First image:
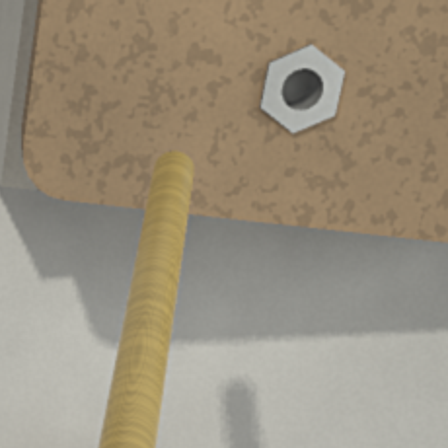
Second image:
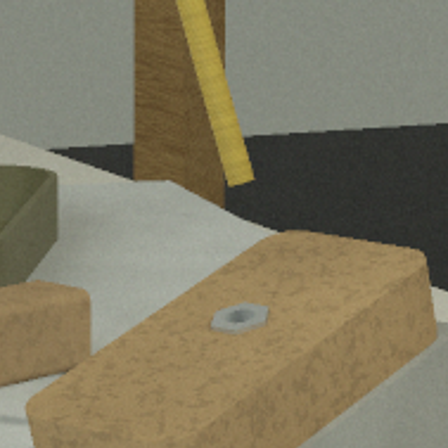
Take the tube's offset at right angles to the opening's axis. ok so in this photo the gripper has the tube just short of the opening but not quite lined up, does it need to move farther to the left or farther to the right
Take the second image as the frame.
farther to the left
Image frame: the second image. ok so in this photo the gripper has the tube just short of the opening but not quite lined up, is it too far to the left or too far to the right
too far to the right
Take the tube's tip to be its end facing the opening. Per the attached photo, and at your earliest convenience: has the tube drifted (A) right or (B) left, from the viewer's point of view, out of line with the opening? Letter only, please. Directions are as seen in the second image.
A
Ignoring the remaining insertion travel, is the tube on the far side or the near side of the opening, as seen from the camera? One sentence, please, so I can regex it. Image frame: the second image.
It is on the far side.
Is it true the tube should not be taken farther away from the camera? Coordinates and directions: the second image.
Yes
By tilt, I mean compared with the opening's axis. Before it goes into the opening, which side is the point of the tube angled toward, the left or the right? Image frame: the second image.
It's angled toward the right.
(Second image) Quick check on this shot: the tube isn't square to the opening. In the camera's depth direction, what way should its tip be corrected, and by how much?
Away from the camera, 16°
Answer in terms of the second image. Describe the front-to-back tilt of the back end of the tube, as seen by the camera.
Leaning away from the camera
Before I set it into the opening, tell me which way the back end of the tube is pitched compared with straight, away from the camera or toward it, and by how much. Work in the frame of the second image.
Away from the camera by 16°
